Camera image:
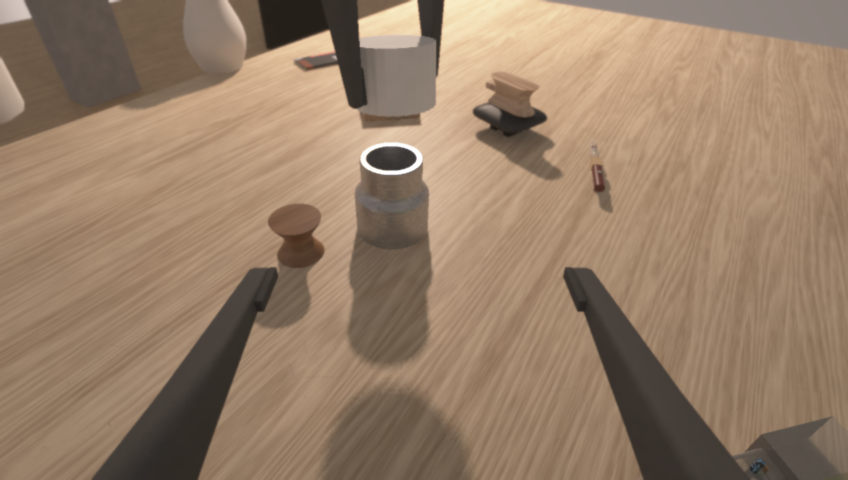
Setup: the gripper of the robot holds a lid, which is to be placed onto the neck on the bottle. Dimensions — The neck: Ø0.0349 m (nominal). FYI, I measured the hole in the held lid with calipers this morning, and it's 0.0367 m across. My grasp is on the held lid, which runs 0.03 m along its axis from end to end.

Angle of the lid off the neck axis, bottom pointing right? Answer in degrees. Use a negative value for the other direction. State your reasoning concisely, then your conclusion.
Bottom at [395, 104]
30 mm back along its center line: [392, 41]
If it were straight, that would be at [394, 44]
The difference has a component of 1.9 px left
At about 2.11 px/mm, that's 1.9 / 2.11 = 0.9 mm
Its upper end leans asin(0.9 / 30) = 2° that way, so its bottom points right
=> 2
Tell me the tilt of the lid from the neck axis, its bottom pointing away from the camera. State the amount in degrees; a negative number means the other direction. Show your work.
If it were straight, the lid would be seen about 66° from end-on
It's seen about 75° from end-on
Its upper end leans 75 - 66 = 9° away from the camera, so its bottom points towards the camera
=> -9
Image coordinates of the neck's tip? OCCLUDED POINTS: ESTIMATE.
[391, 157]
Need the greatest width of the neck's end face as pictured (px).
61
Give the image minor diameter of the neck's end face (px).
31
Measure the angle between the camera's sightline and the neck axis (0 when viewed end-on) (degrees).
60
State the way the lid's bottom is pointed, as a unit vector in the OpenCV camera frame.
[0.01, 0.86, 0.51]
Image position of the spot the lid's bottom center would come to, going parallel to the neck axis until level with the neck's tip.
[395, 155]
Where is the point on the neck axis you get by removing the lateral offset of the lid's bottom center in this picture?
[390, 106]
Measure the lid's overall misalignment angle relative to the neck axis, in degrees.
9
